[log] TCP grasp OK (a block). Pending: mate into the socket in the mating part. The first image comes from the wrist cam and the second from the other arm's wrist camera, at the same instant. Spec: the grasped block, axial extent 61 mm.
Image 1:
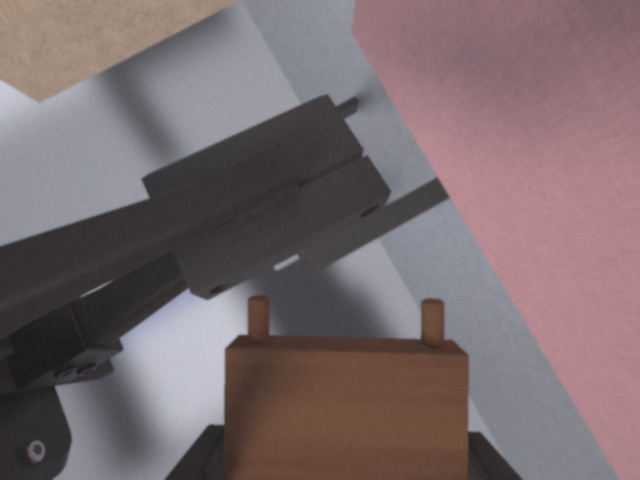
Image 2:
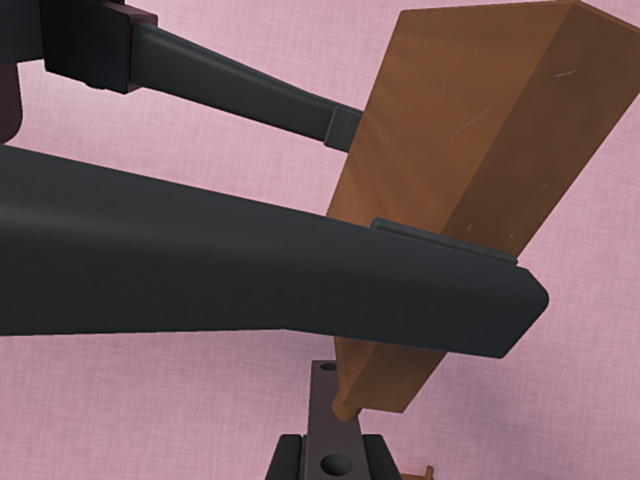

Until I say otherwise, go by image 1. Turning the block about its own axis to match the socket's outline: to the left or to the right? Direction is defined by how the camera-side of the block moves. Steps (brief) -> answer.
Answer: Across its leading end, its midline runs from (248, 296) to (443, 299)
Matched to the socket, that would run from (245, 298) to (439, 297)
So it's rolled about 8° to the left
Answer: Right
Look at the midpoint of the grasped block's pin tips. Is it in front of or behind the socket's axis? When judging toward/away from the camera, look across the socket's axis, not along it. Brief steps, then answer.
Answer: Image 1: leading end at (344, 298), socket at (297, 248)
Image 2: leading end at (334, 329), socket at (332, 403)
Let g be the gap along the axis, d the offset away from image 1's camera, and s the offset to the right in image 1
s ≈ 3.7 mm
In image 1 it looks 14.3 mm out along the axis: 0.96 g + 0.26 d - 0.01 s = 14.3
In image 2 it looks 0.4 mm across the axis (right is positive): 0.99 d - 0.14 s = 0.4
Solving: g = 14.7 mm, d = 0.9 mm
Answer: Behind
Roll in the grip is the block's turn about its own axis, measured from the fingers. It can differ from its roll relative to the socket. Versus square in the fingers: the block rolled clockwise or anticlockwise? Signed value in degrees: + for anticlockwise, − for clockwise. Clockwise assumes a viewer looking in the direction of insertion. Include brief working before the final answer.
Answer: Across its leading end, its midline runs from (248, 296) to (443, 299)
Square in the fingers, that would run from (247, 296) to (443, 299)
So it's rolled about 1° anticlockwise
Answer: 1
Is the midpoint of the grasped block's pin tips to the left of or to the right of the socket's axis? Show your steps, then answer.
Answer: Leading end at (344, 298), socket at (297, 248)
Gap along the axis ≈ 14.6 mm
Pushed straight in, it lands at (312, 241)
Its miss has a component of 16.4 px to the right
Scale that way ≈ 4.42 px/mm
Offset = 16.4 / 4.42 = 3.7 mm
Answer: Right
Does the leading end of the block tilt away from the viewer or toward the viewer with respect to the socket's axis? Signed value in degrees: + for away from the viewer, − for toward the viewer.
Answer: -17
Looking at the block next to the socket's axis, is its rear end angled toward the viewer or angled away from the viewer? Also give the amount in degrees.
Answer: 17 deg away
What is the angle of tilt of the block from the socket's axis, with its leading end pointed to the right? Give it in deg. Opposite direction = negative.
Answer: 29
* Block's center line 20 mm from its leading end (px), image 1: (343, 389)
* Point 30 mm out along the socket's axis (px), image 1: (365, 373)
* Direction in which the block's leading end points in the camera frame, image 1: [0.01, -1.00, -0.01]
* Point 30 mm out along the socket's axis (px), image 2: (332, 261)
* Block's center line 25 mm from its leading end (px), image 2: (378, 235)
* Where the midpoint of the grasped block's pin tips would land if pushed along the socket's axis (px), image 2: (334, 394)
